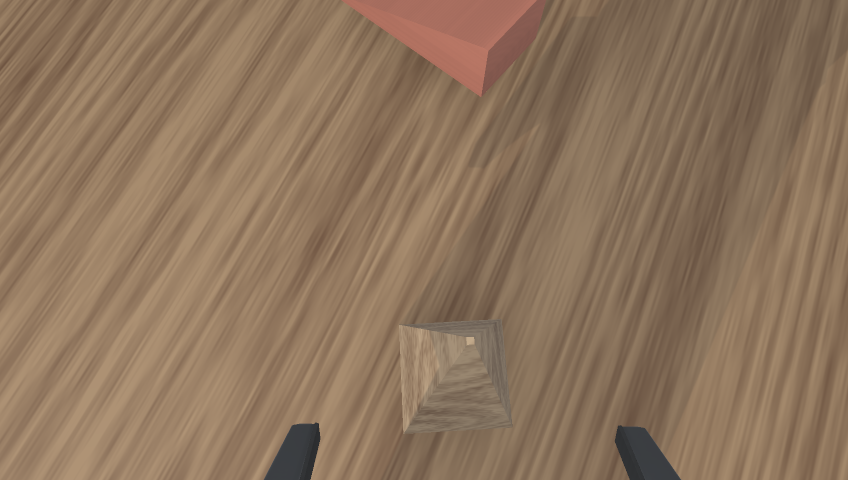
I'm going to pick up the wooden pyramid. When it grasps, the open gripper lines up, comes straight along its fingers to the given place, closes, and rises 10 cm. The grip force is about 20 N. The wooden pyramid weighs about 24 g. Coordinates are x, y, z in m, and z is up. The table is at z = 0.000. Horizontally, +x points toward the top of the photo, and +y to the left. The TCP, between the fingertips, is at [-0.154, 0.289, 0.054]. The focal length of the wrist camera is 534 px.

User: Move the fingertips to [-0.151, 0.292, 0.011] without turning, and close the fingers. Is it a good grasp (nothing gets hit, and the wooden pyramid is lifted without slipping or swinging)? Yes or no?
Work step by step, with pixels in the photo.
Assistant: Open fingertips: [339, 416] and [564, 418]
Their height above the table: 0.011 m
Way in: clear.
The fingers overlap it by 0.005 m from their tips.
Width at the pads: 0.032 m
Once gripped, the pads press on it about 20° from head-on.
Weight: about 24 g
Center of mass: [456, 368]
The pads can hold that.
Answer: Yes
